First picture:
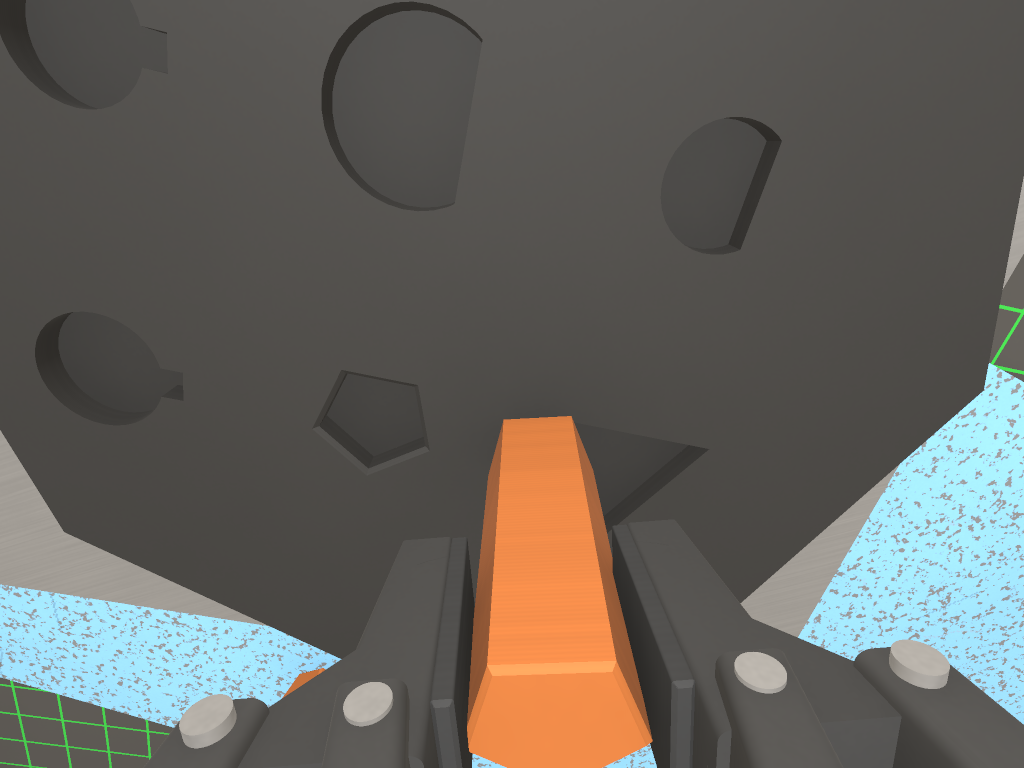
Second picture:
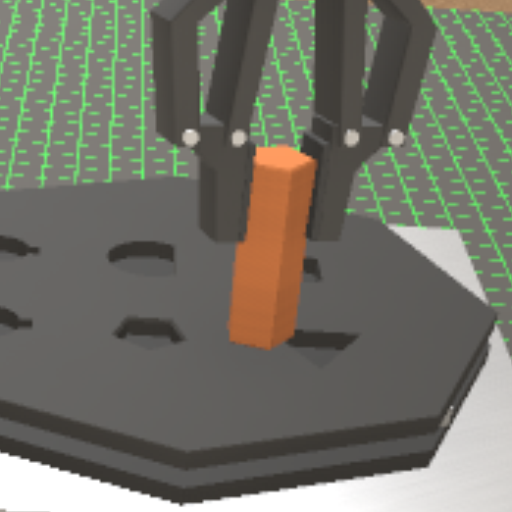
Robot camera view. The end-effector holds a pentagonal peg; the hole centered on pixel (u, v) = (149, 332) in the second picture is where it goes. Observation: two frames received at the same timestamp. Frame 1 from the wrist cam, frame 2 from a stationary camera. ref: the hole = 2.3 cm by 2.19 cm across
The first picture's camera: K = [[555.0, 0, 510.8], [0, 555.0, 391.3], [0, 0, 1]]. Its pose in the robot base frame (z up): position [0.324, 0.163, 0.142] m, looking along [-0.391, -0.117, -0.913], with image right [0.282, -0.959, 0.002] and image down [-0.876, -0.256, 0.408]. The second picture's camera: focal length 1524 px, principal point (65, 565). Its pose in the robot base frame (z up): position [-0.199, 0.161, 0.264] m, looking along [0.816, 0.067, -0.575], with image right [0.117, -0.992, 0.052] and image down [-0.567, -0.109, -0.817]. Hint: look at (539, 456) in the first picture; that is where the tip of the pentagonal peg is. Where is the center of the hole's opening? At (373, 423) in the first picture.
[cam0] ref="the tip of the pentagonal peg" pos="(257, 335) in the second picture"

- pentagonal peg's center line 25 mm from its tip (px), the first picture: (543, 529)
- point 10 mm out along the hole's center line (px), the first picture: (362, 446)
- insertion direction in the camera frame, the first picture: [0.00, -0.41, 0.91]
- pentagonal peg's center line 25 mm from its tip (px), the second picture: (265, 265)
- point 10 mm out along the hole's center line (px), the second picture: (152, 304)
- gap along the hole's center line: 1 mm
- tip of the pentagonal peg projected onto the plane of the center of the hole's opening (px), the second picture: (257, 338)
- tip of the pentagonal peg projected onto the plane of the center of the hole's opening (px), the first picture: (539, 453)

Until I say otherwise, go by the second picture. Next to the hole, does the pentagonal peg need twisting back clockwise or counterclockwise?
clockwise

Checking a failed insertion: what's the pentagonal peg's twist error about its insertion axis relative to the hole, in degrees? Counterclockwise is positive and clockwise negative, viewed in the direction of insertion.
16.4°

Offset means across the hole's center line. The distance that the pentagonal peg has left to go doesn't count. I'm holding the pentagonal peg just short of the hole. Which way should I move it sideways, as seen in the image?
Left.

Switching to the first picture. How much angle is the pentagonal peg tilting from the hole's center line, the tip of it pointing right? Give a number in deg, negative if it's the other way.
1.2
